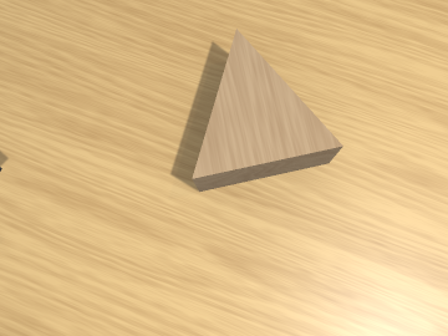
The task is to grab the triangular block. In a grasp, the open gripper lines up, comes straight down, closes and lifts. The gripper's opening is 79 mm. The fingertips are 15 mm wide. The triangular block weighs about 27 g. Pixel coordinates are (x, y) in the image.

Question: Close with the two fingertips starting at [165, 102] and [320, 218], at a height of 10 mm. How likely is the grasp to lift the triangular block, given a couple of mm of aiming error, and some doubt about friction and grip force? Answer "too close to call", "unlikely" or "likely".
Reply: too close to call
